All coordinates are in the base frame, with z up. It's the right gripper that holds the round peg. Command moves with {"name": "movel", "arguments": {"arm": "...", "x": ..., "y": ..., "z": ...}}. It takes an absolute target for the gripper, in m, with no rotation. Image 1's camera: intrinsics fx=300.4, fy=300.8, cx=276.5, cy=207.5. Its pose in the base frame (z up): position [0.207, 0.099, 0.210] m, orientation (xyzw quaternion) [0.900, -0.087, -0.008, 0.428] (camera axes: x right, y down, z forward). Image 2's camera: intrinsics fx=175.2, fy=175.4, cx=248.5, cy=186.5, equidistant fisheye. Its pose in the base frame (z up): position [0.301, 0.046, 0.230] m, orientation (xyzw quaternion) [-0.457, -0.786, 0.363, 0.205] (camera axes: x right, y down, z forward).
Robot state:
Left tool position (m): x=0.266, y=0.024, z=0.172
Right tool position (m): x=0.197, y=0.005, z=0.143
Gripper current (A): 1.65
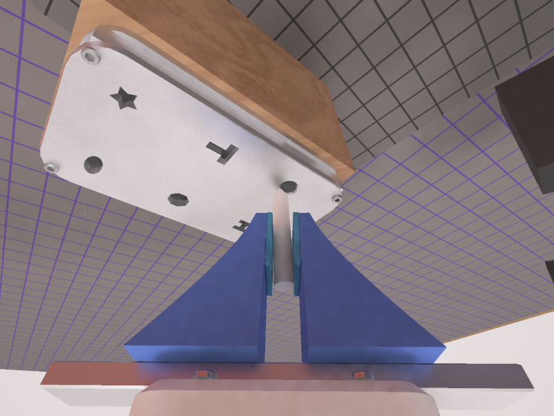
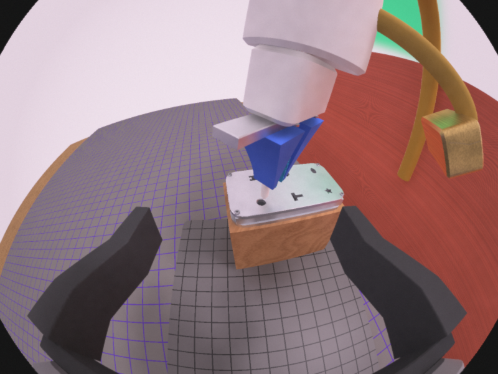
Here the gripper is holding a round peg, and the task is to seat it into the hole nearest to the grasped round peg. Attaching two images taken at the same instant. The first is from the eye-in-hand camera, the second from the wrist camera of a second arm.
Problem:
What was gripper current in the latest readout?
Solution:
1.65 A
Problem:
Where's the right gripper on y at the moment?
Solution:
0.005 m
